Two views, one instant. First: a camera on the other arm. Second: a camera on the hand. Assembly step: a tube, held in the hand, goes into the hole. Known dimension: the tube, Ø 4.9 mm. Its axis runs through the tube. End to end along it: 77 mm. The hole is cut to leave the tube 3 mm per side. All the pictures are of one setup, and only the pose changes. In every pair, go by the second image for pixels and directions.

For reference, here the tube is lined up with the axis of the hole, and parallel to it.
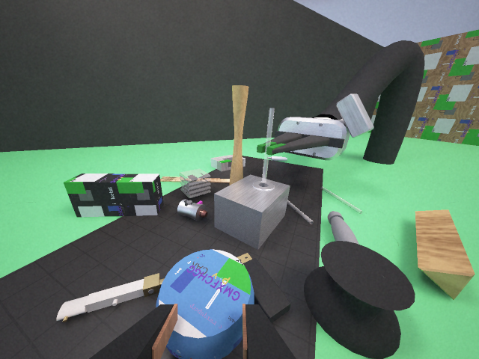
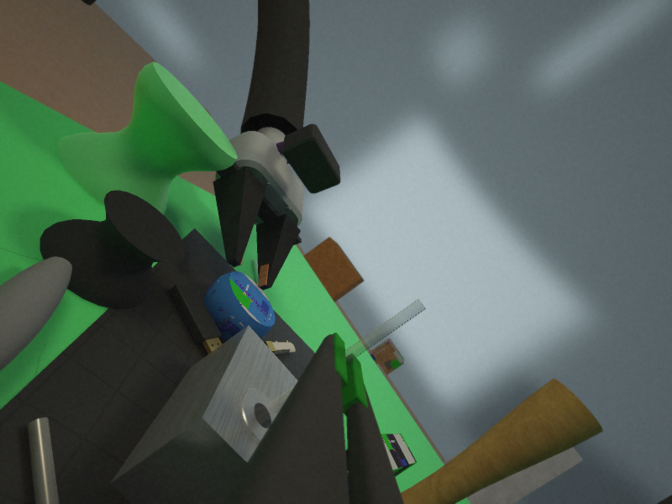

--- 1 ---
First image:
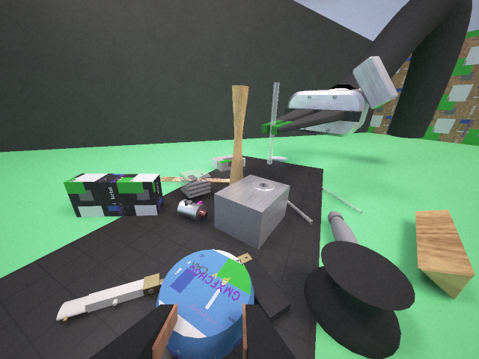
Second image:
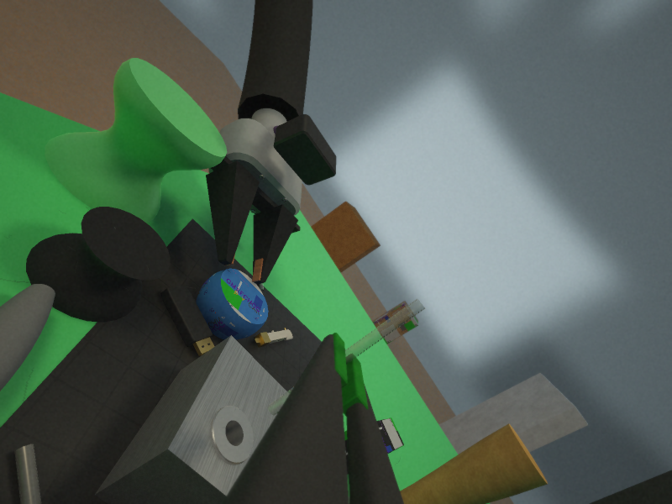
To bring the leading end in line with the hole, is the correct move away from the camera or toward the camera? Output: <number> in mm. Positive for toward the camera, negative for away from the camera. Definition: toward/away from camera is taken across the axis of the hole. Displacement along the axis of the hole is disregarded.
-4.4

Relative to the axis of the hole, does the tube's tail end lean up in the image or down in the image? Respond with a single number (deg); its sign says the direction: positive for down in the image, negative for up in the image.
-4
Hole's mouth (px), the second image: (234, 432)
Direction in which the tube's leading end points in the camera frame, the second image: [-0.79, 0.60, 0.11]
